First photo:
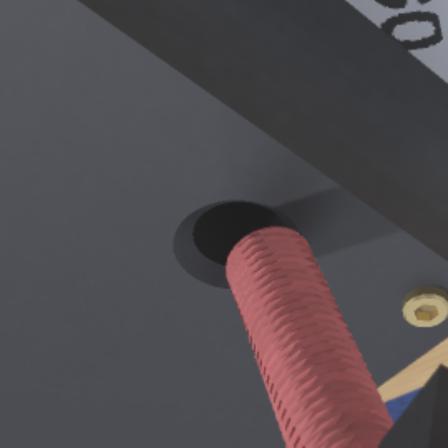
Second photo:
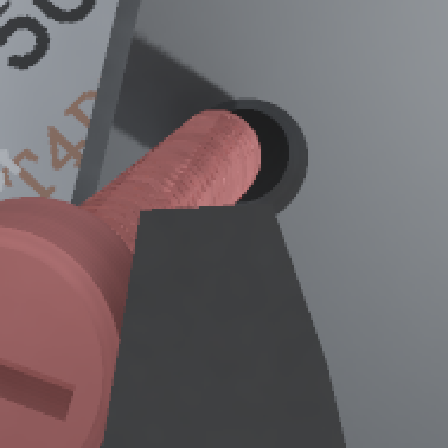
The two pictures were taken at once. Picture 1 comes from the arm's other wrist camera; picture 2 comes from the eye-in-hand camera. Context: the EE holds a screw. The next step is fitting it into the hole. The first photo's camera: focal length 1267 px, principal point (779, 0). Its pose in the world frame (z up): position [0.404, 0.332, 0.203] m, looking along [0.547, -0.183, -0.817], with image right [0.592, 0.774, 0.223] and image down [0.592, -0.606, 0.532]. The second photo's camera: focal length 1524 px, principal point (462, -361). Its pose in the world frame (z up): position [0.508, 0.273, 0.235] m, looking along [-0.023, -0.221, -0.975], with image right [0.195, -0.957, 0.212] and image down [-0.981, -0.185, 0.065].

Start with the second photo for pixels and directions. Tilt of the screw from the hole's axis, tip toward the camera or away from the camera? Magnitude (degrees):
away, 11.8 degrees
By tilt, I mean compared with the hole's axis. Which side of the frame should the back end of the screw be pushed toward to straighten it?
Right
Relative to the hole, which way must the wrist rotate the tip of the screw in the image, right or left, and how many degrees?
Left, 16.9 degrees
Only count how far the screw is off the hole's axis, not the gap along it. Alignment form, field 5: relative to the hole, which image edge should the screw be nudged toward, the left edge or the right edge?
Right edge
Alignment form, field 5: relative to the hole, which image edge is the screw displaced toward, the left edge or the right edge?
Left edge
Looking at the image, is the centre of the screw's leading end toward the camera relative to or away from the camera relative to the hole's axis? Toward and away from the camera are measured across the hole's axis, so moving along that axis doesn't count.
toward
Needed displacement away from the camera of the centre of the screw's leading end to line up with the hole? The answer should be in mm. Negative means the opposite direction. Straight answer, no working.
2.5
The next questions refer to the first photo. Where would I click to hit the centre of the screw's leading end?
(268, 260)
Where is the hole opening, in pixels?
(238, 245)
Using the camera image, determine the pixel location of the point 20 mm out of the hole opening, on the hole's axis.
(209, 406)
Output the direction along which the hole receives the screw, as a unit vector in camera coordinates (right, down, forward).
[-0.22, -0.53, 0.82]
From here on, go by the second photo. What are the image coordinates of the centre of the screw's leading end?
(218, 154)
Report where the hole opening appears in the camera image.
(242, 162)
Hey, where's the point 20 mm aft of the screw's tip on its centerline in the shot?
(145, 221)
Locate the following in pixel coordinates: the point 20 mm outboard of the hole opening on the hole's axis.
(261, 267)
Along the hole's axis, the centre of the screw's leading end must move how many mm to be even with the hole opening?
3.1 mm
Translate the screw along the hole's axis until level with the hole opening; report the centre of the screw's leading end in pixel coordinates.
(216, 141)
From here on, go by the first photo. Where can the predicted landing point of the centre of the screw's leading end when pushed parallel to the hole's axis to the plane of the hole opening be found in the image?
(271, 238)
